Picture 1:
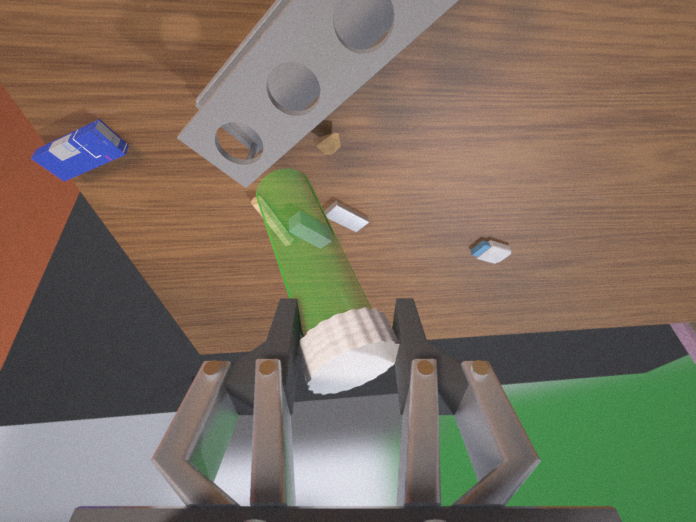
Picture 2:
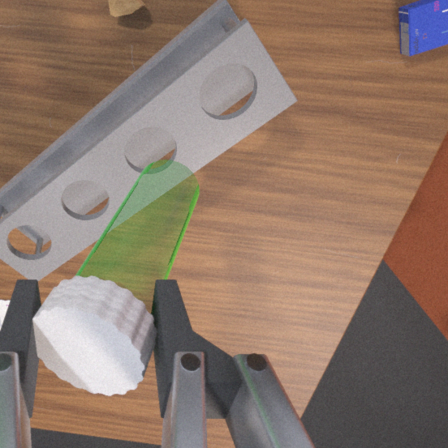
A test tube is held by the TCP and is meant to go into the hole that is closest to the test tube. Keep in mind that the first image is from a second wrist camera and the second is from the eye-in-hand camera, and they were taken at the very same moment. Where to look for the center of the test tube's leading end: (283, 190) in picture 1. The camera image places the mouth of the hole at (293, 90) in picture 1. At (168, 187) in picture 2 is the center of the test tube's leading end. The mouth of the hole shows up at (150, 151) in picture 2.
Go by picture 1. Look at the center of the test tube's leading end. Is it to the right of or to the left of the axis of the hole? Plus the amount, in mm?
Right, 4.8 mm

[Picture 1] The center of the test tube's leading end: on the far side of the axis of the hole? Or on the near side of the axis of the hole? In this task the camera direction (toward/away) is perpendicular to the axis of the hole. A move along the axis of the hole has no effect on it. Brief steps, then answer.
Picture 1: tip at (283, 190), hole at (293, 90)
Picture 2: tip at (168, 187), hole at (150, 151)
Let g be the gap along the axis, d the offset away from picture 1's camera, and s the offset to the right in picture 1
s ≈ 4.8 mm
In picture 1 it looks 42.7 mm out along the axis: 0.43 g + 0.9 d - 0.02 s = 42.7
In picture 2 it looks 16.1 mm out along the axis: 0.47 g - 0.76 d - 0.46 s = 16.1
Solving: g = 65.4 mm, d = 16.3 mm
=> Far side

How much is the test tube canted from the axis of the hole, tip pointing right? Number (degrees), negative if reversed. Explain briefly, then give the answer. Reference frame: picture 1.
Tip at (283, 190)
50 mm back along its center line: (316, 270)
If it were straight, that would be at (268, 274)
The difference has a component of 46.2 px right
At about 2.64 px/mm, that's 46.2 / 2.64 = 17.5 mm
Its rear end leans asin(17.5 / 50) = 20° that way, so its tip points left
=> -20
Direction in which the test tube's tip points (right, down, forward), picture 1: [-0.36, -0.73, 0.59]
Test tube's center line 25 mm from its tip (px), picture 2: (152, 218)
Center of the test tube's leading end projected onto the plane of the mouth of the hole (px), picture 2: (153, 122)
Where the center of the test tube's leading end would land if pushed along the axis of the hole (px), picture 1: (296, 119)
